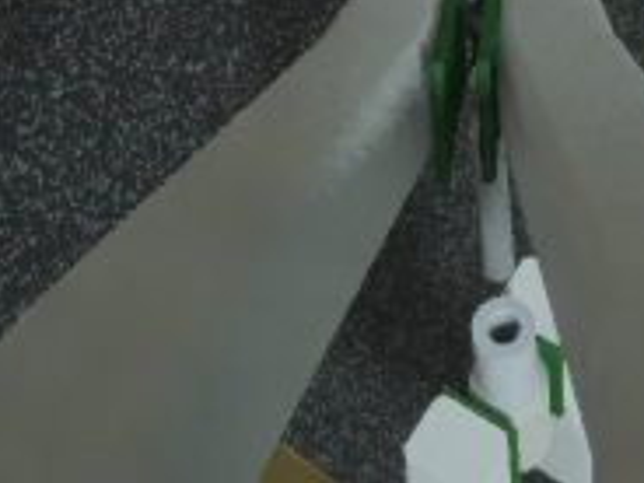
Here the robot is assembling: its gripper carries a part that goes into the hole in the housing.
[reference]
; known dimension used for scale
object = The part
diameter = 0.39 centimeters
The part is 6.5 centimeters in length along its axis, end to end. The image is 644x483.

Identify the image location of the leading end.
[499, 269]
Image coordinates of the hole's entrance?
[503, 327]
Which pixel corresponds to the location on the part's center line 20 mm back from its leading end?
[490, 170]
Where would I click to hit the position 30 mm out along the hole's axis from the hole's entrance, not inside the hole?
[493, 220]
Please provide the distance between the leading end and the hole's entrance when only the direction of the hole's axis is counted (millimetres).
16.8
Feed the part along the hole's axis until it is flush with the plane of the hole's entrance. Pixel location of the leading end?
[504, 326]
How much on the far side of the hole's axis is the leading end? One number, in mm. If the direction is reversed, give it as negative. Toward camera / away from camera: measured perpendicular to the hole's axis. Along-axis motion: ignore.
+0.1
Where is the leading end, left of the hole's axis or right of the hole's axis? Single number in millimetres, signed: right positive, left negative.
+0.1
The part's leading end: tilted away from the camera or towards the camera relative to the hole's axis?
Towards
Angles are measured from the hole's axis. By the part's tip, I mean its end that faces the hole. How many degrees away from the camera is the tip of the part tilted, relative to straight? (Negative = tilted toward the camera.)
-8°
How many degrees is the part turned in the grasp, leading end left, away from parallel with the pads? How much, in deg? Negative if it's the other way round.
0
